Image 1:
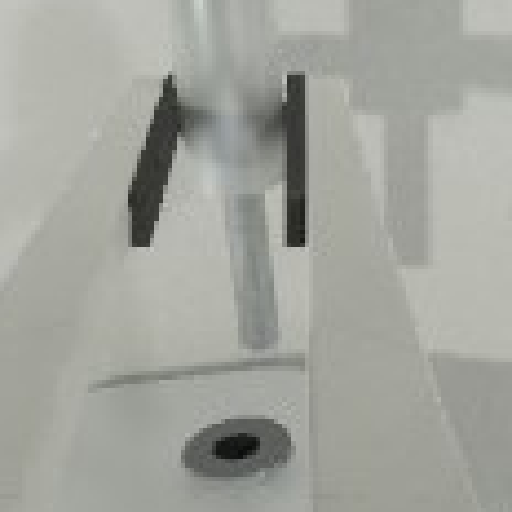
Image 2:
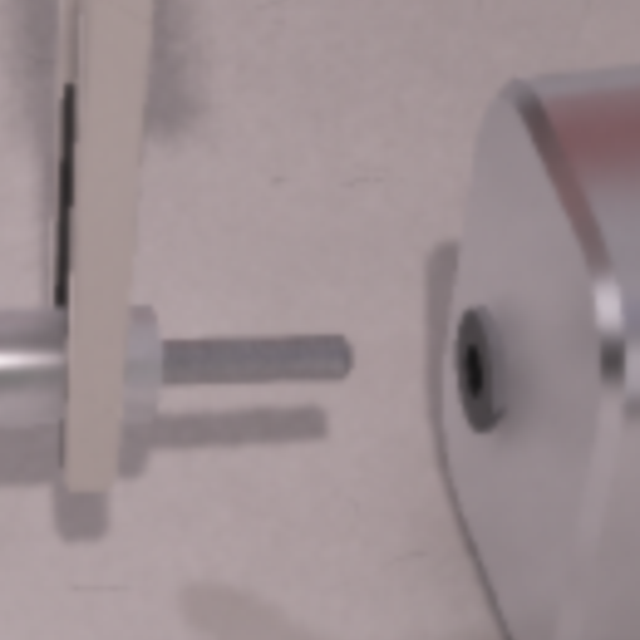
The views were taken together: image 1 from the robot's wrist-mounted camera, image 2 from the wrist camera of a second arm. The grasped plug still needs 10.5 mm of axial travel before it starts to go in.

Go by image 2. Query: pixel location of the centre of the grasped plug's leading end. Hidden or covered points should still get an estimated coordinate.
(347, 357)

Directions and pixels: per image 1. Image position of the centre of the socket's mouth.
(236, 446)

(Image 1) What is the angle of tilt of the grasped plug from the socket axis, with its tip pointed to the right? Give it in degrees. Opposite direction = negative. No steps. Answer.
-1

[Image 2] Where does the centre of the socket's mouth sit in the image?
(474, 371)

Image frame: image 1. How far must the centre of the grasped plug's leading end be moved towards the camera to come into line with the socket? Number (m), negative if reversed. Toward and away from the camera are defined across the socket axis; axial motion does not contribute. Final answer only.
-0.0004

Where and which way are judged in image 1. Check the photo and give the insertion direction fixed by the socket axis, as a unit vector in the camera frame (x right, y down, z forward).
[0.13, 0.98, 0.16]

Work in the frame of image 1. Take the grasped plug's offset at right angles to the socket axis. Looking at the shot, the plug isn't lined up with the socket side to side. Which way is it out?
Right

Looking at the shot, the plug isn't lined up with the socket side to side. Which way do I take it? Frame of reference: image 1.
Left

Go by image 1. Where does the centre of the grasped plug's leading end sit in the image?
(261, 342)

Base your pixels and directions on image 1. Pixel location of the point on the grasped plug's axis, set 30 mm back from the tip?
(225, 52)

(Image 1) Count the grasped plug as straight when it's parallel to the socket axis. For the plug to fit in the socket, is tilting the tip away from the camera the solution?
No

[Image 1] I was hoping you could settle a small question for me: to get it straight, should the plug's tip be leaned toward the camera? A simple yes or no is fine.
Yes

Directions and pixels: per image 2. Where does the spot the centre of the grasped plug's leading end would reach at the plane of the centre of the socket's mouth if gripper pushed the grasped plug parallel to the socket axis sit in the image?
(462, 342)

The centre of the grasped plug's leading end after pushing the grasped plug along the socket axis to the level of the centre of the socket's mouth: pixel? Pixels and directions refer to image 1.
(275, 442)

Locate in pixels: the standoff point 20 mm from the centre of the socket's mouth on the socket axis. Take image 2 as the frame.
(252, 399)

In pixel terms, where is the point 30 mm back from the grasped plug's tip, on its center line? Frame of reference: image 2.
(14, 366)

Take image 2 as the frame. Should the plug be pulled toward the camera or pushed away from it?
pulled
